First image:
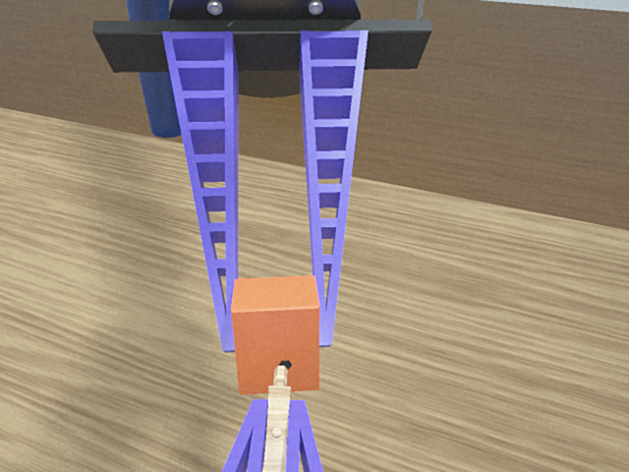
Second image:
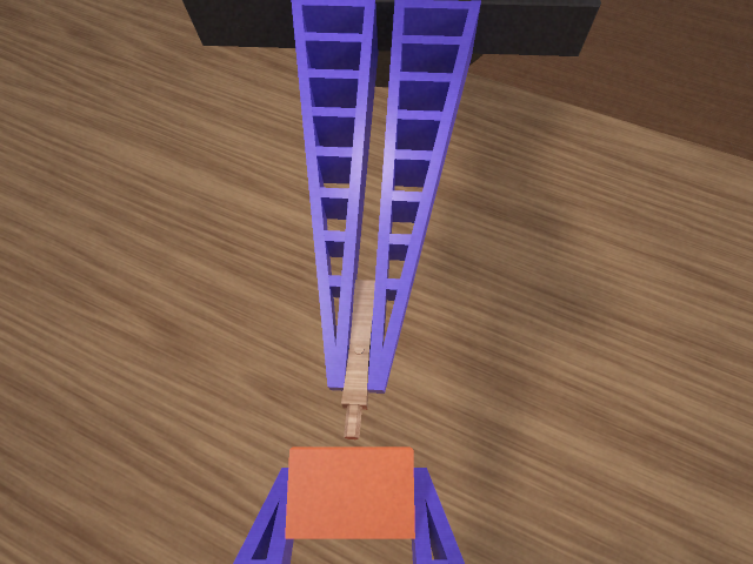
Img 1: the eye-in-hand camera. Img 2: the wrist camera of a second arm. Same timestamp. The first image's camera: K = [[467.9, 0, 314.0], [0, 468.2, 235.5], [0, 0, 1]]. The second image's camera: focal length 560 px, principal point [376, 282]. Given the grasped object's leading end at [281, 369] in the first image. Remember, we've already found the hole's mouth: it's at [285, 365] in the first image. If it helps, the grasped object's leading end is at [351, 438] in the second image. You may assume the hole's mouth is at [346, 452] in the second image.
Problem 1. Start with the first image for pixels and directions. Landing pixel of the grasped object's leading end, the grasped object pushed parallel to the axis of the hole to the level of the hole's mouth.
[280, 362]
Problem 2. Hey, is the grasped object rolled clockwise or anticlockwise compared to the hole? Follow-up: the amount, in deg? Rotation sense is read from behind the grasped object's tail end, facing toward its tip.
Clockwise, 4°
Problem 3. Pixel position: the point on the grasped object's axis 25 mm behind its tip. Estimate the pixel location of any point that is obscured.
[275, 456]
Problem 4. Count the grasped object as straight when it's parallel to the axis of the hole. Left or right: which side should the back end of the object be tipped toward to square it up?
Right
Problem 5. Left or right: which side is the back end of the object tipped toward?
Left
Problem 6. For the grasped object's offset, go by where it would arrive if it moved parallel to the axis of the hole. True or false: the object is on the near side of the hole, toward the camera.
True
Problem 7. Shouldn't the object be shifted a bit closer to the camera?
No
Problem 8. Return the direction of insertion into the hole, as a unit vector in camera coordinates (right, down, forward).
[-0.08, -0.44, 0.89]
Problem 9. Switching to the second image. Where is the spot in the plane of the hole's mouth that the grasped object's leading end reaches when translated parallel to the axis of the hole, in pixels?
[351, 451]
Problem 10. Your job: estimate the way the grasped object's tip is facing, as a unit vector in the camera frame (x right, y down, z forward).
[-0.08, 0.88, -0.48]
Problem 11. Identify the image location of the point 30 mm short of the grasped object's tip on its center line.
[363, 316]
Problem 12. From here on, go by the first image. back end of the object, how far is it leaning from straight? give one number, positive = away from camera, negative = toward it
+9°
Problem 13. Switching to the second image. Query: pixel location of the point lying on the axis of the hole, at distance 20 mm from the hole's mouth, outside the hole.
[347, 363]
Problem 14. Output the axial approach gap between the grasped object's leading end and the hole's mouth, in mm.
2.9 mm
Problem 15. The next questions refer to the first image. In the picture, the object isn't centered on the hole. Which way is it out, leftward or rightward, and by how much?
Leftward, 1.2 mm
